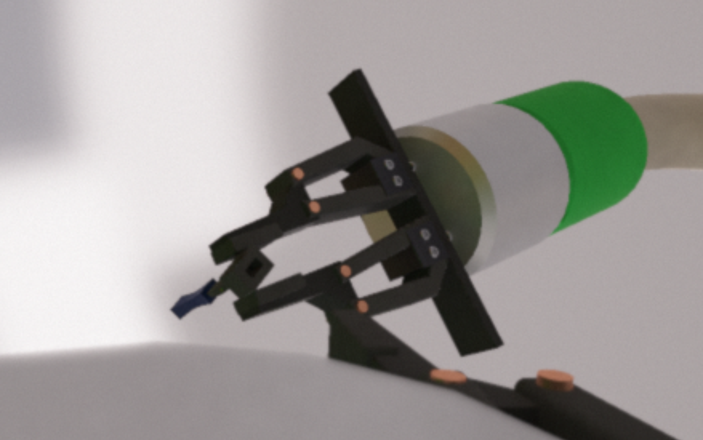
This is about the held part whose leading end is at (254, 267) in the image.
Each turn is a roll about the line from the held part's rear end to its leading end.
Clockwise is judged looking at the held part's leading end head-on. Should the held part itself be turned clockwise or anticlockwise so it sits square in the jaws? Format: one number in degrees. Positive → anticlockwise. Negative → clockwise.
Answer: -26
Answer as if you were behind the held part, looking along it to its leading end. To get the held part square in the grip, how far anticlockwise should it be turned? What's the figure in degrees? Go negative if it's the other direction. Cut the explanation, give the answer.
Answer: 26
